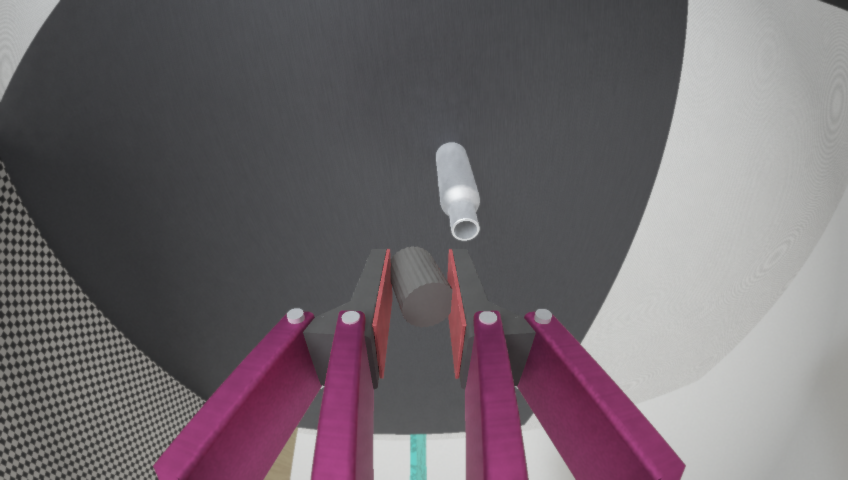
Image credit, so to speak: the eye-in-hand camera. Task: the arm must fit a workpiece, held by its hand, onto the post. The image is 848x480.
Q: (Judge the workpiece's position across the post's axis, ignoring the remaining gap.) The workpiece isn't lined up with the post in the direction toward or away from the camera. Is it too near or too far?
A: Too far
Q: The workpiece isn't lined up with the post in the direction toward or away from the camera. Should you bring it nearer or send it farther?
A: Nearer
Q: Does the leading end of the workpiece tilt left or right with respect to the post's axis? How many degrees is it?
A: left, 17 degrees
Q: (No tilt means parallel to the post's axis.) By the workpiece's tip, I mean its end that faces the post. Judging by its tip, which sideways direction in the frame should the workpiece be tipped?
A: Right
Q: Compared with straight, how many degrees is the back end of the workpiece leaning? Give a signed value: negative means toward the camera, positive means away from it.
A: -12°
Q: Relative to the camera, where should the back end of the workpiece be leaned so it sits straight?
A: Away from the camera
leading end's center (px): [410, 267]
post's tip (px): [465, 230]
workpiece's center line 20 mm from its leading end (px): [425, 297]
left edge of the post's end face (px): [451, 231]
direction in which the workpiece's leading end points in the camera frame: [-0.28, -0.44, 0.85]
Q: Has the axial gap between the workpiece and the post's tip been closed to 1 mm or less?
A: no
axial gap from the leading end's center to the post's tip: 18.4 mm
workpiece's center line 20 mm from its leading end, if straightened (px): [409, 308]
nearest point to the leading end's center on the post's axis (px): [470, 259]
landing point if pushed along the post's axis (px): [411, 237]
